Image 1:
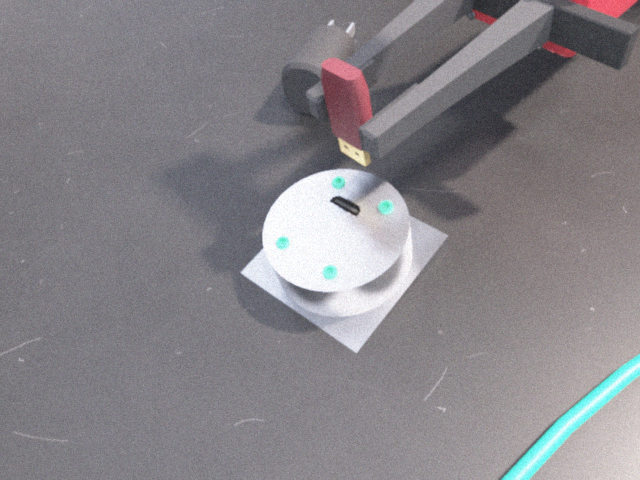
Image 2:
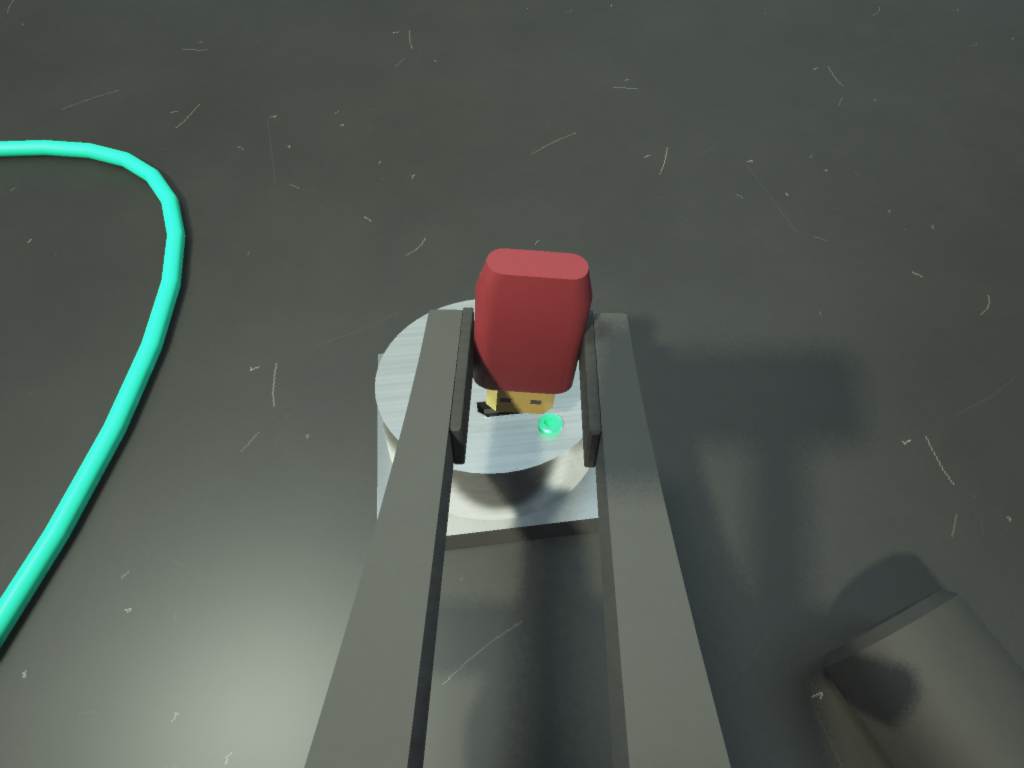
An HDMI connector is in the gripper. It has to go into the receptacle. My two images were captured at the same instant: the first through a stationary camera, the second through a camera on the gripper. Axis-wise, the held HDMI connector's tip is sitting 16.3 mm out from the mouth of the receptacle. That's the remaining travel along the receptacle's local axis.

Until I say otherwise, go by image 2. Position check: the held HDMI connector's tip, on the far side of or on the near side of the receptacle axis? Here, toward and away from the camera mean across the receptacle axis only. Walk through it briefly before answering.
Image 2: tip at [519, 404], receptacle at [507, 407]
Image 1: tip at [357, 155], receptacle at [345, 204]
Let g be the gap along the axis, d the offset away from image 2's camera, and s the offset to the right in image 2
s ≈ 2.8 mm
In image 2 it looks 0.5 mm out along the axis: 0.62 g + 0.78 d - 0.01 s = 0.5
In image 1 it looks 17.3 mm out along the axis: 0.62 g - 0.44 d + 0.65 s = 17.3
Solving: g = 16.3 mm, d = -12.3 mm
So: Near side
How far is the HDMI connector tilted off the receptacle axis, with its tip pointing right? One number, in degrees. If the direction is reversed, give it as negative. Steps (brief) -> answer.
Tip at [519, 404]
30 mm back along its center line: [532, 303]
If it were straight, that would be at [520, 297]
The difference has a component of 11.6 px right
At about 5.72 px/mm, that's 11.6 / 5.72 = 2.0 mm
Its back end leans asin(2.0 / 30) = 4° that way, so its tip points left
So: -4
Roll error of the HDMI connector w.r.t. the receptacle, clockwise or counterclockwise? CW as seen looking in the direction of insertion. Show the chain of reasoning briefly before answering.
Across its tip, its midline runs from [486, 402] to [552, 406]
Matched to the receptacle, that would run from [486, 406] to [552, 402]
So it's rolled about 9° clockwise
So: Clockwise
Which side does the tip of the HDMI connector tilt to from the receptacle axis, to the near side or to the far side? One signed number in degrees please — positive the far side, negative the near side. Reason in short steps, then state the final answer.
If it were straight, the HDMI connector would be seen about 39° from end-on
It's seen about 36° from end-on
Its back end leans 39 - 36 = 3° to the near side, so its tip points to the far side
So: 3
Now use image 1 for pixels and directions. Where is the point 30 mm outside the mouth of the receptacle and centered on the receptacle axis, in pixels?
[333, 153]
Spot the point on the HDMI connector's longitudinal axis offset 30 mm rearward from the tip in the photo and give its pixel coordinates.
[345, 91]
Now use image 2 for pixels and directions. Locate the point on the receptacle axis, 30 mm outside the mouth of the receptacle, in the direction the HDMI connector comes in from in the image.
[506, 316]
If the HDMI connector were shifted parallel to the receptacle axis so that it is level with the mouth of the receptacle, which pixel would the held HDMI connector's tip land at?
[518, 449]
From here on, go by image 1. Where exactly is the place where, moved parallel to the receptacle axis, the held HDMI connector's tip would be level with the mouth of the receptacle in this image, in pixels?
[362, 182]
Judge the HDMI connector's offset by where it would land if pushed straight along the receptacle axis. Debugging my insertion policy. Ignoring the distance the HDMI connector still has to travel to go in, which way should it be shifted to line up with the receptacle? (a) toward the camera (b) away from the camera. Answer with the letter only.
a
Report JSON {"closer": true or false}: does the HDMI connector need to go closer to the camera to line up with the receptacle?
{"closer": true}
